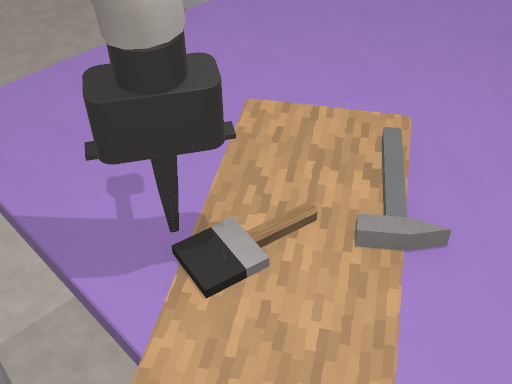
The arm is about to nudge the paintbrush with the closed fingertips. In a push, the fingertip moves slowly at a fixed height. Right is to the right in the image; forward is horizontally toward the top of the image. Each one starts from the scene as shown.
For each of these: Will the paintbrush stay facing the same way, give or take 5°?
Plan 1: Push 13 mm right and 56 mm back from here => No
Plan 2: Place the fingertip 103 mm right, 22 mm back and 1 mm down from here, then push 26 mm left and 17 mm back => No
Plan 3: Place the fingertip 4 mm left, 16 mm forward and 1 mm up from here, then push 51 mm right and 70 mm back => No
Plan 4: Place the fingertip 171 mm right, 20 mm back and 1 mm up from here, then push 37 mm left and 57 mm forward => No
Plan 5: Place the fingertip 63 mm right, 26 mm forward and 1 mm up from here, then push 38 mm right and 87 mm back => No
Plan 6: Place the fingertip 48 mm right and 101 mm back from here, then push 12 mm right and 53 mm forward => No
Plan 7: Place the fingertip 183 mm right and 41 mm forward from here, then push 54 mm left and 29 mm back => Yes
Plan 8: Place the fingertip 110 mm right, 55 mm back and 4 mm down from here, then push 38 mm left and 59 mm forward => No
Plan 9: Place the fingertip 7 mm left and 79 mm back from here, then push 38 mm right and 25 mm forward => Yes
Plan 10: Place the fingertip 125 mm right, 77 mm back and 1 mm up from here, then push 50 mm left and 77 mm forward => No
